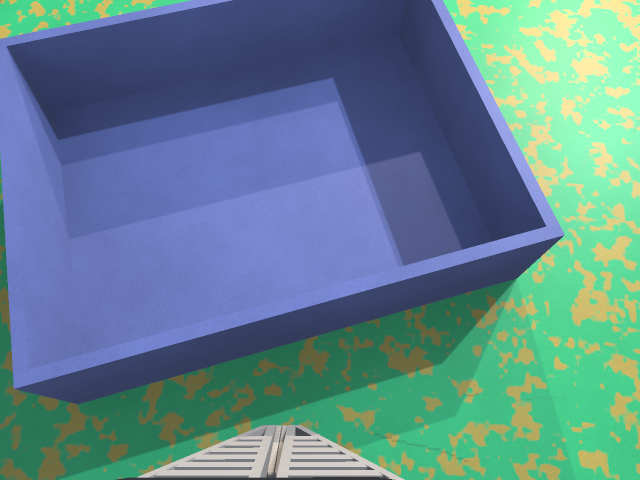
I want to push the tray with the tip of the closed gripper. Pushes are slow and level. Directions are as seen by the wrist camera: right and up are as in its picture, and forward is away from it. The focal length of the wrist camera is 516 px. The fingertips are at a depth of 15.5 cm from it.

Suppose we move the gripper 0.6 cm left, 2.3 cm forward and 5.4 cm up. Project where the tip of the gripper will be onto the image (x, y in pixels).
[270, 250]

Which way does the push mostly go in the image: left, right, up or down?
up

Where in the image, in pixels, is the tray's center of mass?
[263, 171]

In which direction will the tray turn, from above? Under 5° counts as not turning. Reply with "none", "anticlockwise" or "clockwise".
none
